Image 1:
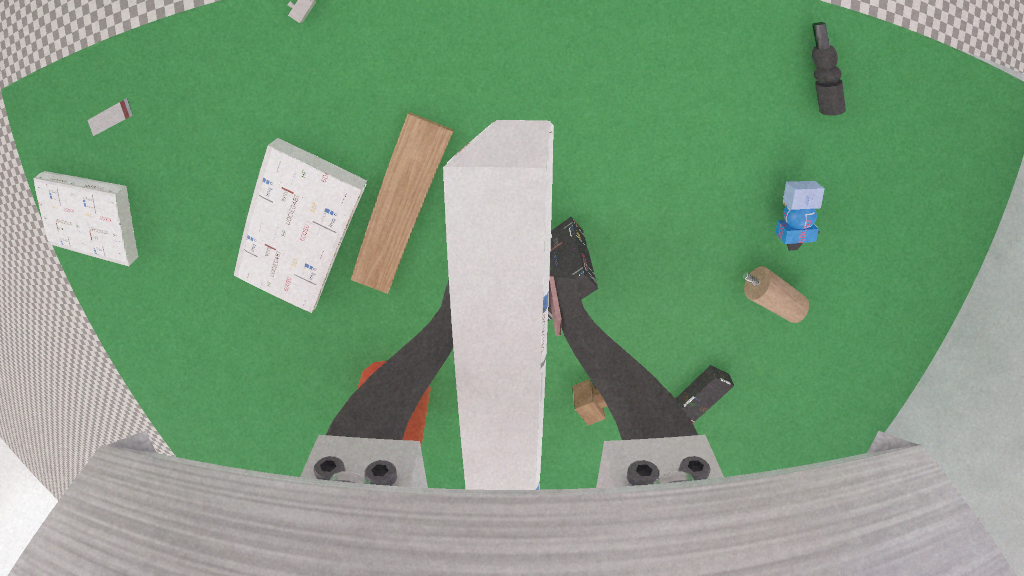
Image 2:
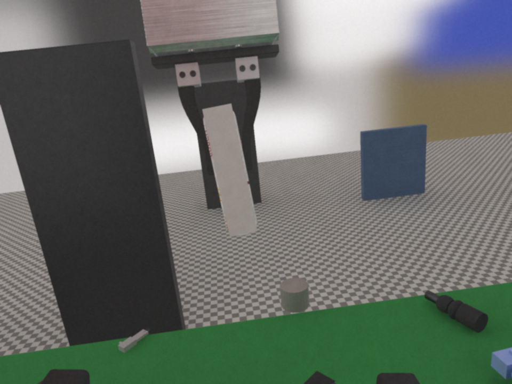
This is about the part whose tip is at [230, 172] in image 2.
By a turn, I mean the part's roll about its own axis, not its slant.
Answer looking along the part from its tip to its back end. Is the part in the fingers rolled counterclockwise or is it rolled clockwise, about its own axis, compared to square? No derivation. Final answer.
counterclockwise
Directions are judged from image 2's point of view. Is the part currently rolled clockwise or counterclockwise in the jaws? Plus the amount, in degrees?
5° counterclockwise
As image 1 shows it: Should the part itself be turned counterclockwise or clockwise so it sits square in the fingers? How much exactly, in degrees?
5° counterclockwise
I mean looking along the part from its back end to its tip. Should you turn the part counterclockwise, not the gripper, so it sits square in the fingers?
yes
